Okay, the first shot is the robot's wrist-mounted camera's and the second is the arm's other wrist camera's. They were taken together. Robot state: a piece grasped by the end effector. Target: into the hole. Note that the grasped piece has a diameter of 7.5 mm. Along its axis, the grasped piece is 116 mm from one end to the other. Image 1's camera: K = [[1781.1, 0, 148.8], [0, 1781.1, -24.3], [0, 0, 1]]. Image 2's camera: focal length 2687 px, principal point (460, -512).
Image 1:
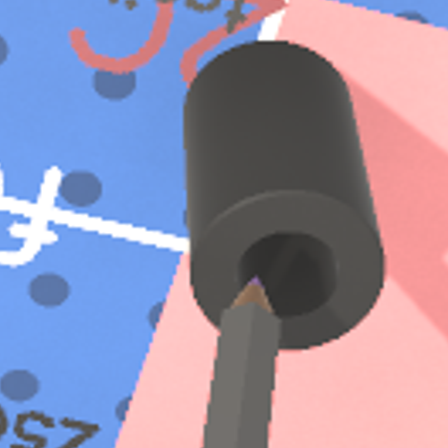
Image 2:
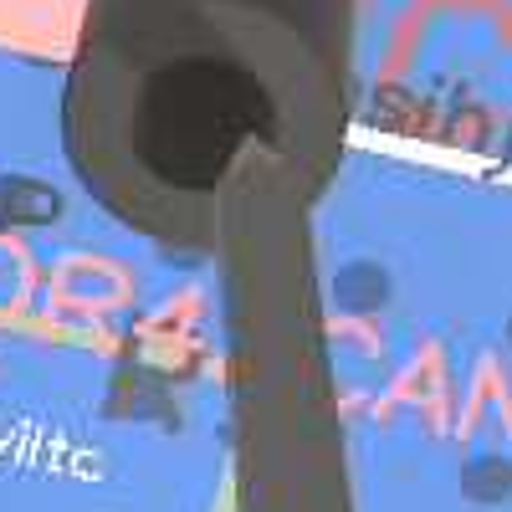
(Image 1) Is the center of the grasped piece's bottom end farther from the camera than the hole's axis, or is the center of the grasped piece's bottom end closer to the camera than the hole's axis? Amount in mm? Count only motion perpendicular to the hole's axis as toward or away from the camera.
Closer, 0.7 mm

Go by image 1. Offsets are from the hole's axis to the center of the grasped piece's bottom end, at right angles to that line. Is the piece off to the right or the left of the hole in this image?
The left

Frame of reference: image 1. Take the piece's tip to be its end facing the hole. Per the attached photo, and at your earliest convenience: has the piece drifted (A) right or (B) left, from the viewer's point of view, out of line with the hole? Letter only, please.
B

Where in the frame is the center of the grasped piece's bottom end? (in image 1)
(255, 280)

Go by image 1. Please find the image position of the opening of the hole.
(287, 274)

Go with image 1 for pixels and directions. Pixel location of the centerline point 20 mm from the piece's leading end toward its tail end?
(241, 391)

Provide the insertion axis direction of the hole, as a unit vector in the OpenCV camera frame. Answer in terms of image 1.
[0.00, -0.44, 0.90]

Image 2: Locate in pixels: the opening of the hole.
(203, 125)

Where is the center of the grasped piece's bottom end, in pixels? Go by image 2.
(250, 137)

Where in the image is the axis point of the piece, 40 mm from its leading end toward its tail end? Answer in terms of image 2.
(288, 459)

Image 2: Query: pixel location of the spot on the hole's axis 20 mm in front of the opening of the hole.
(178, 269)

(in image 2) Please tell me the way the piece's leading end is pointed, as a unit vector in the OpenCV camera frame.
[-0.14, -0.29, 0.95]

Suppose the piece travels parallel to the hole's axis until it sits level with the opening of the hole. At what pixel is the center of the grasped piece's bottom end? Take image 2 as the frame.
(251, 128)

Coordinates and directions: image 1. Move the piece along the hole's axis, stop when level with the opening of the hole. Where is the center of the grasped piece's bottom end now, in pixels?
(254, 273)

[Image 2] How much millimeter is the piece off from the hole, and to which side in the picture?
3.8 mm to the right

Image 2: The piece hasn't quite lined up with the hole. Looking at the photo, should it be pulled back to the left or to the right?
It should be pulled back to the left.

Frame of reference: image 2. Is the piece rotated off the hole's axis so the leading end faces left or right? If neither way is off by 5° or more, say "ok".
Left

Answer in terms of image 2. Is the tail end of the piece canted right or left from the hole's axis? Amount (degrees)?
Right, 8°
